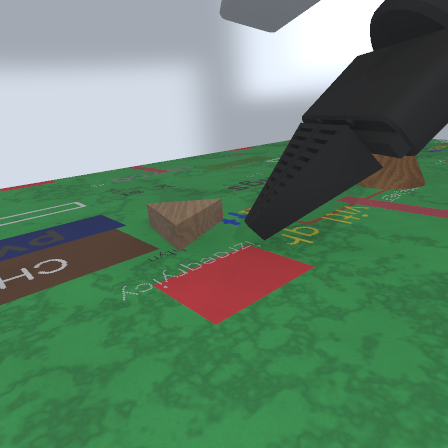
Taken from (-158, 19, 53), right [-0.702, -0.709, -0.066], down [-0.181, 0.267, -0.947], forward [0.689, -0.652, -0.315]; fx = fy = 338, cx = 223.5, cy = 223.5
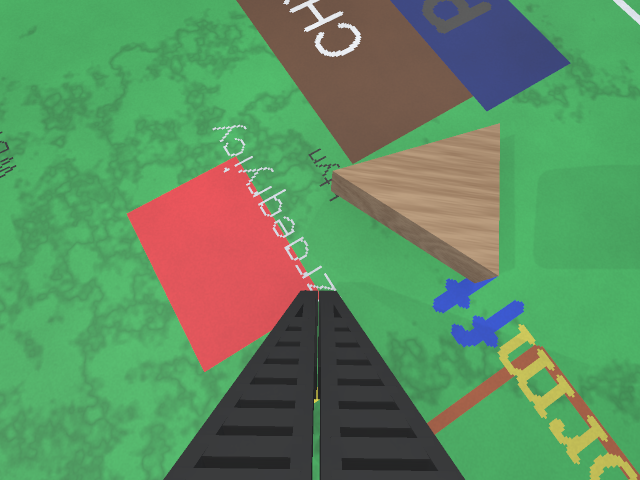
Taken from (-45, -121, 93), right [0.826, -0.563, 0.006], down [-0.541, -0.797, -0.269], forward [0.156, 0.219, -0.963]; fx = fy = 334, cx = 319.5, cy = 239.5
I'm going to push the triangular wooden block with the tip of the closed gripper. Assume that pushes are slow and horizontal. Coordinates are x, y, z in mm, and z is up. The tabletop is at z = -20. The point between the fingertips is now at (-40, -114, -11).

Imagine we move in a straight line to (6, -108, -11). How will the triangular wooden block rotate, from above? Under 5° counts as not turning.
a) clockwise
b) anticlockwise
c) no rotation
c

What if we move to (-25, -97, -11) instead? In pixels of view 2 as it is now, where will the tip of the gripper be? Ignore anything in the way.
(327, 235)
